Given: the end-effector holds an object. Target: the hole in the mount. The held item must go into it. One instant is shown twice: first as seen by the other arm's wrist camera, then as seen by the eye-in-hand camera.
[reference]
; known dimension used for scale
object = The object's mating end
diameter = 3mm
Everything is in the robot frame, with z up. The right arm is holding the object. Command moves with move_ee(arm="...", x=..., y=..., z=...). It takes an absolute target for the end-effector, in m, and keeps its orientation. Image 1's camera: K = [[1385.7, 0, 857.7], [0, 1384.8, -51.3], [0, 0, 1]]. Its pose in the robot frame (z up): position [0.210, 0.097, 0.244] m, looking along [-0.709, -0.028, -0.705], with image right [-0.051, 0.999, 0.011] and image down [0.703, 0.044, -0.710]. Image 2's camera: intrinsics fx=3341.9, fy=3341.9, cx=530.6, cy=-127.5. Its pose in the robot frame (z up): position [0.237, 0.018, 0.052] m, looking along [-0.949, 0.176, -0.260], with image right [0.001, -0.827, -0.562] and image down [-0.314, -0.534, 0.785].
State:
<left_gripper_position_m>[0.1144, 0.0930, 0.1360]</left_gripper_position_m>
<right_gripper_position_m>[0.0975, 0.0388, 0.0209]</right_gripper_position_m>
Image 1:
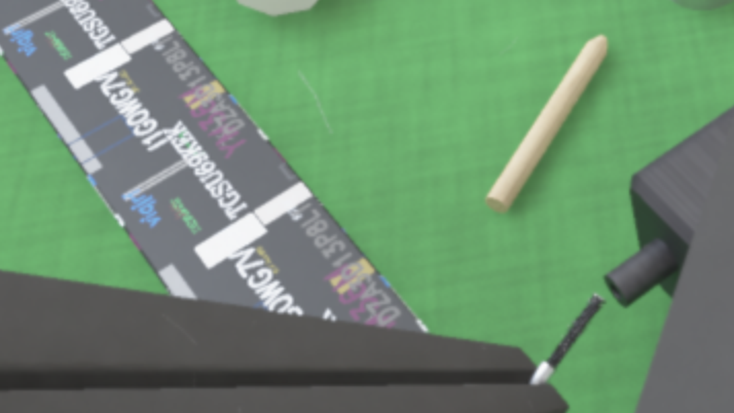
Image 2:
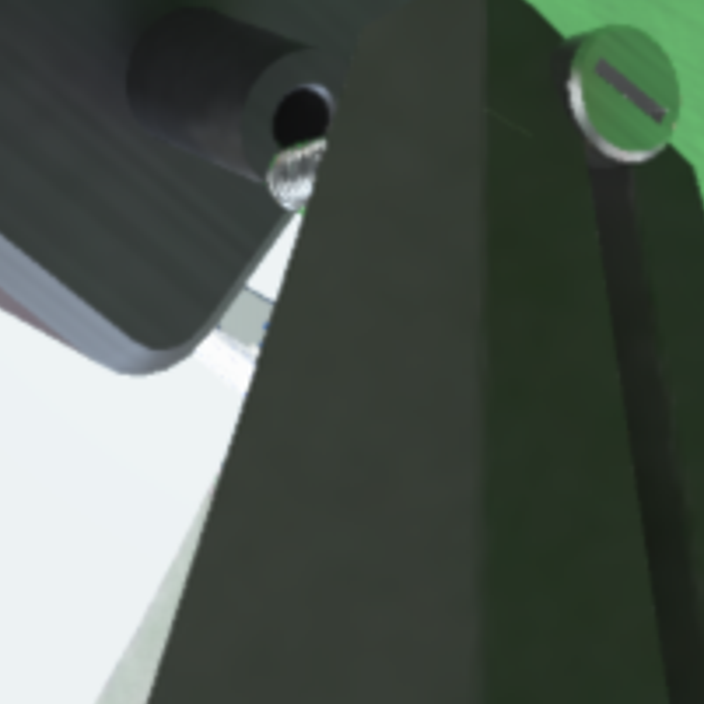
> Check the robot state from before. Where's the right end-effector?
[0.0975, 0.0388, 0.0209]
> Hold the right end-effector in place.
move_ee(arm="right", x=0.0975, y=0.0388, z=0.0209)
